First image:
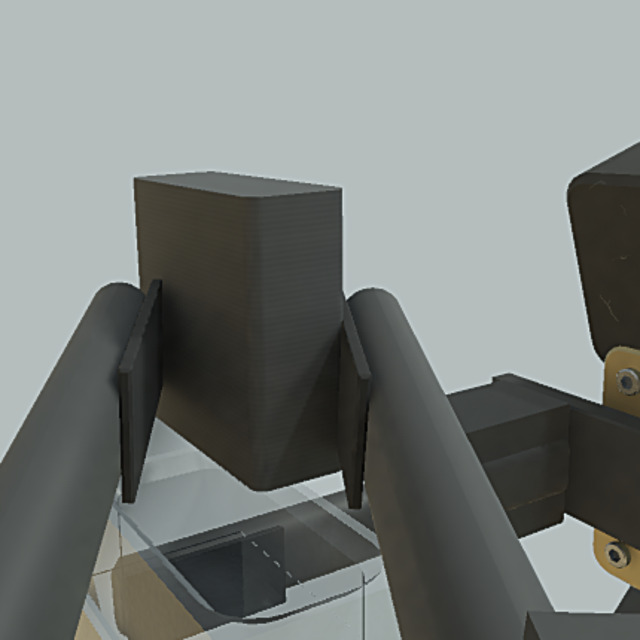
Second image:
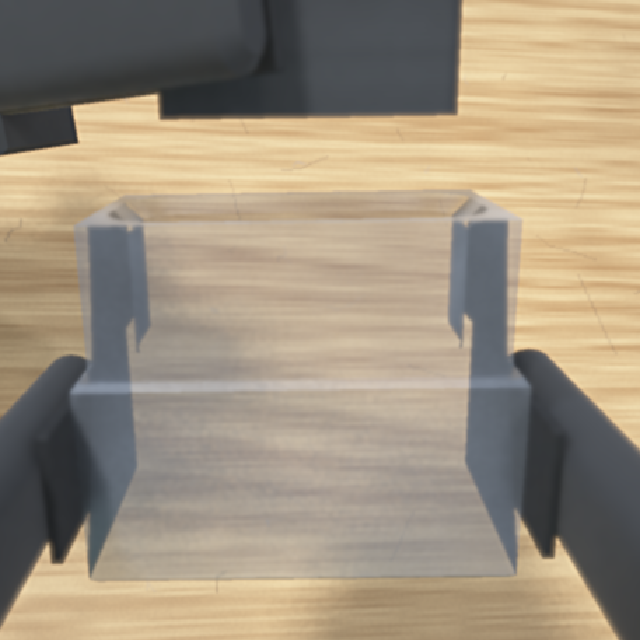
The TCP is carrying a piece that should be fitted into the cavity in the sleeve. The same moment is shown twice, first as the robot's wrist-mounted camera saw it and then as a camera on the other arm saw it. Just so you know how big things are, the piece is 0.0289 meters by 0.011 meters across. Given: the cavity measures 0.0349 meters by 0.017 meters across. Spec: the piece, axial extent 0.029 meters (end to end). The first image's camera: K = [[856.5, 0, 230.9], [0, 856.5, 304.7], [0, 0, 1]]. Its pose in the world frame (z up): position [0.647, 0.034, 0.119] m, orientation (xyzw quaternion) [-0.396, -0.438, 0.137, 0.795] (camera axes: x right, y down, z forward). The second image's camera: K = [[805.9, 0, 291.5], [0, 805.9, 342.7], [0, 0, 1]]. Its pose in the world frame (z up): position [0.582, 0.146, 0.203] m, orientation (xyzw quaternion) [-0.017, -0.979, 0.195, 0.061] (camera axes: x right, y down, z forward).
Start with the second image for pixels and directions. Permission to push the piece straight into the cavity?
Yes. It's lined up and straight, so push it straight in.

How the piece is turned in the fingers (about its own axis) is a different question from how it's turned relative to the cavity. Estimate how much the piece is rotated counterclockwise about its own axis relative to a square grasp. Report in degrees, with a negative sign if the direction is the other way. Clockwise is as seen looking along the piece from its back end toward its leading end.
29
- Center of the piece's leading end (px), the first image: [235, 435]
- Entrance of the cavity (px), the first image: [228, 517]
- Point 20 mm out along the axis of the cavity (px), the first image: [222, 350]
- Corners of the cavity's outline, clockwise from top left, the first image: [105, 479], [223, 450], [382, 565], [235, 616]
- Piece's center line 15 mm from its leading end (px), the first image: [231, 308]
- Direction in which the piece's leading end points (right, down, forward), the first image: [0.03, 0.97, 0.23]
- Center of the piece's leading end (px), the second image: [307, 116]
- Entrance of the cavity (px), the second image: [297, 205]
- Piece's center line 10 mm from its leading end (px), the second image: [306, 9]
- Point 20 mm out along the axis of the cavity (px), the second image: [294, 3]
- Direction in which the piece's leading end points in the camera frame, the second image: [0.02, 0.95, 0.30]
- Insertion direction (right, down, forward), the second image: [0.02, 0.95, 0.30]
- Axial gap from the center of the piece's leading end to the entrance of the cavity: 9.2 mm
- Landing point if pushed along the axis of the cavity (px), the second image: [308, 207]
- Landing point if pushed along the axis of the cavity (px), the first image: [238, 509]
